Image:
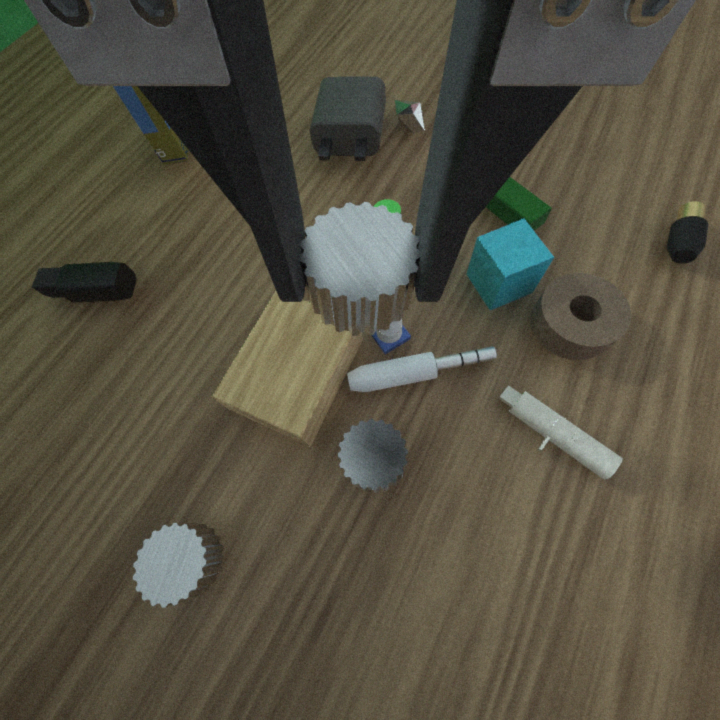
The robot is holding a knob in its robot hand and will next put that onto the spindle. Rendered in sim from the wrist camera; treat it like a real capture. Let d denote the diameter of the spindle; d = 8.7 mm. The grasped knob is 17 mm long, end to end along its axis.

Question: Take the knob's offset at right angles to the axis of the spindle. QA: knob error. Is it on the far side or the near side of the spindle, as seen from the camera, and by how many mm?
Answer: Near side, 28.6 mm
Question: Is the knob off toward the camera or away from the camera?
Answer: toward the camera
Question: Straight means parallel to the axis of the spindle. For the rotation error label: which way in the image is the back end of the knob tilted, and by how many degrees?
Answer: Right, 5°
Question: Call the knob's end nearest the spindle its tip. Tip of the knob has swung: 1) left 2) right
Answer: 1
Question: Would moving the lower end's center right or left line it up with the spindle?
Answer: right
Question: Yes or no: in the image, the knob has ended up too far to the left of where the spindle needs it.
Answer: Yes
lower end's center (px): (360, 289)
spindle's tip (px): (386, 210)
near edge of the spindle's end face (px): (387, 221)
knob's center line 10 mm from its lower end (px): (360, 267)
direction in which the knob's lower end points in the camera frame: [0.00, 0.39, 0.92]
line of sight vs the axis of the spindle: 44 degrees
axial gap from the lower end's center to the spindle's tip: 1.3 mm
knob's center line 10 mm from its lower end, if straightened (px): (357, 267)
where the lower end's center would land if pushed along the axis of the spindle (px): (360, 291)
